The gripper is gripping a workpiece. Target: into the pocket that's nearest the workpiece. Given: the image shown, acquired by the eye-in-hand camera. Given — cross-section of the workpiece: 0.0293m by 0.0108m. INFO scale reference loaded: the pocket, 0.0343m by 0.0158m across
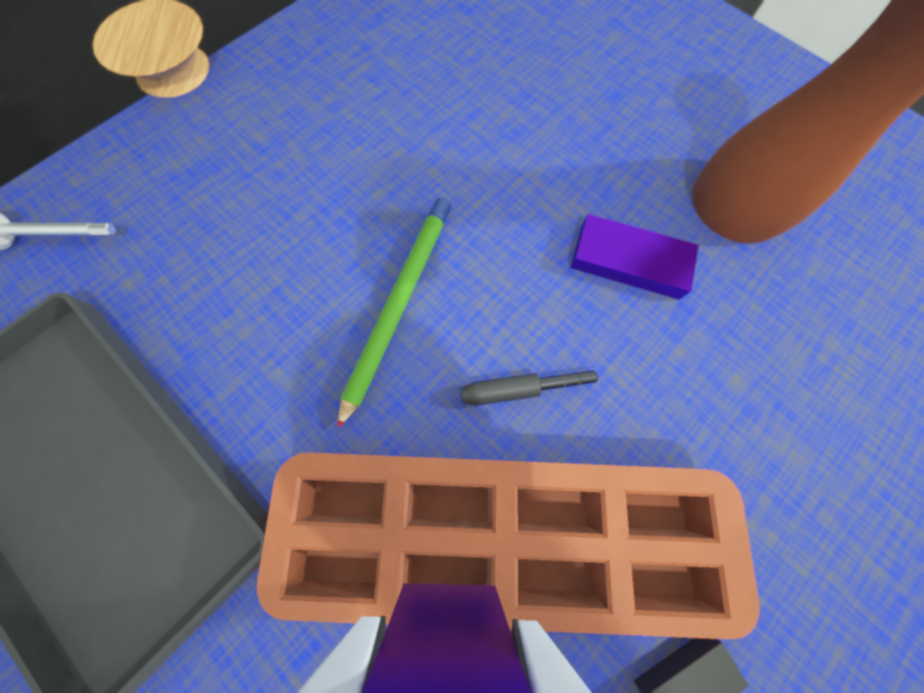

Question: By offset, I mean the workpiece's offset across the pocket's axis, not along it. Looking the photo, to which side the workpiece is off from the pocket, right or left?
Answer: Right

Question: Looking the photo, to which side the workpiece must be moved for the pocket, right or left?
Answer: Left

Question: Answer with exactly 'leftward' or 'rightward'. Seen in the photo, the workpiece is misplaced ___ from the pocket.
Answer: rightward
